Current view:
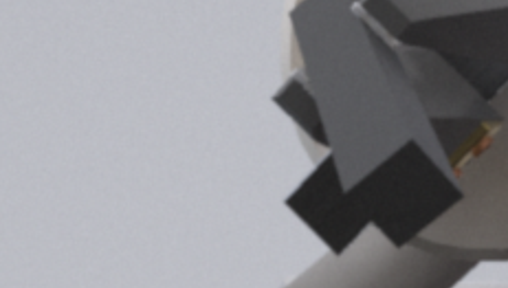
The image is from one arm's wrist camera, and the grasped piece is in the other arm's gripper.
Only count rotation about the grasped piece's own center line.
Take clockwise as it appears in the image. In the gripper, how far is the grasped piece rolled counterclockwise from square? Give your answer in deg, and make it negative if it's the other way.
-8
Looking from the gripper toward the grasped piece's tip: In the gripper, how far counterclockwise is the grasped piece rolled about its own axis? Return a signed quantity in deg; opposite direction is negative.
8
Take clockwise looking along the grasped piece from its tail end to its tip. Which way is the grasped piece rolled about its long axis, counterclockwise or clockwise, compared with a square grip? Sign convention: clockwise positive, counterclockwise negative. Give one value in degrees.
-8
